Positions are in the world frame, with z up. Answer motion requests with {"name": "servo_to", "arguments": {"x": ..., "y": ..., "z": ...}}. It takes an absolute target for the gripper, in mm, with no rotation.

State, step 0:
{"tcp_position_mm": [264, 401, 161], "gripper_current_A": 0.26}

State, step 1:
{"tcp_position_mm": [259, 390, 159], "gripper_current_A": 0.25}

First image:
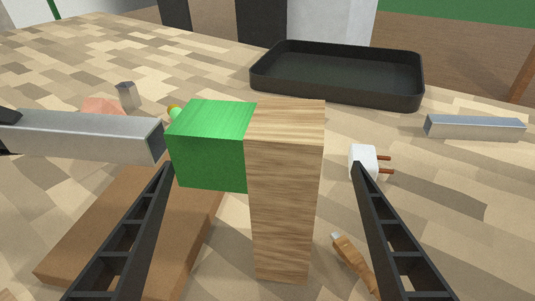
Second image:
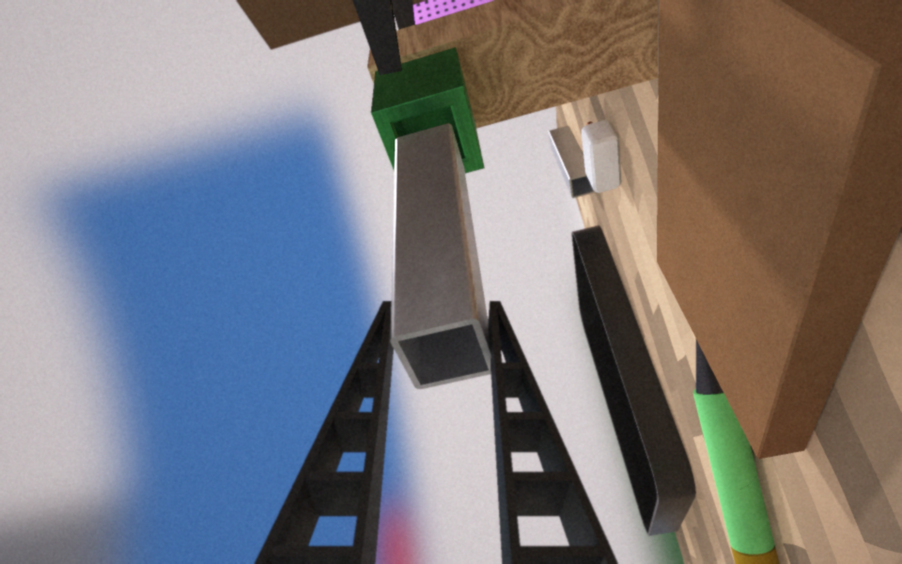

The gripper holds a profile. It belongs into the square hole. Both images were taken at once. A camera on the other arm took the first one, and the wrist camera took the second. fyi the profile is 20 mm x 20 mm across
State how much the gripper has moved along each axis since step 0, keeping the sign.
[-5, -11, -2]

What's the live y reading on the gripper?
390 mm
